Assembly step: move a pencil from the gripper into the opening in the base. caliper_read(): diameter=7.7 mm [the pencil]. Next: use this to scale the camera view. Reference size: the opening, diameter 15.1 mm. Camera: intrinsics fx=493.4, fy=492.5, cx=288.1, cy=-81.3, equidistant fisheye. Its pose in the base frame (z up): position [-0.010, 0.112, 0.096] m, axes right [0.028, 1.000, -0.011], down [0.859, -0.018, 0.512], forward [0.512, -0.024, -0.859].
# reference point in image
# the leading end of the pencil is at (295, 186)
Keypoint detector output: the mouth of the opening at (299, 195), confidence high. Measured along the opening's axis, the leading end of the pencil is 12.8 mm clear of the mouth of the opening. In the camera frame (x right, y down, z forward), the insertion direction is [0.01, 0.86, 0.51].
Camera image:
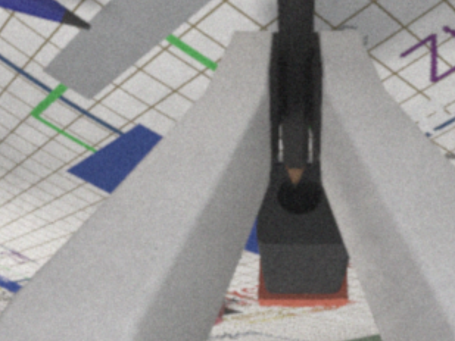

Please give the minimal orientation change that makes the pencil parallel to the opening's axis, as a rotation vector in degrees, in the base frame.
[0, 0, 0]
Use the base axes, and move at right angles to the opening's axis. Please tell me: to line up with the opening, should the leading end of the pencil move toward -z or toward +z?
-z
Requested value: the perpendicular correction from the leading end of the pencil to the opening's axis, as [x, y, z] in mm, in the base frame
[0.0, 1.4, -3.1]
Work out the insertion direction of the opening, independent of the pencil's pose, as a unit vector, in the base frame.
[1.00, -0.02, 0.00]
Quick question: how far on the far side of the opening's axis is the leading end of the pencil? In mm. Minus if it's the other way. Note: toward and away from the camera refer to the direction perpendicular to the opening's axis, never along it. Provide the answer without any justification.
-3
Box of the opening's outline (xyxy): [276, 176, 321, 214]
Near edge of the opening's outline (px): (299, 214)
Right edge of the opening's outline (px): (321, 195)
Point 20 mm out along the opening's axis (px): (300, 166)
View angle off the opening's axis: 27.0°
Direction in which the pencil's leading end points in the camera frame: [0.01, 0.86, 0.51]
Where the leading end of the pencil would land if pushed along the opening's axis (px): (295, 203)
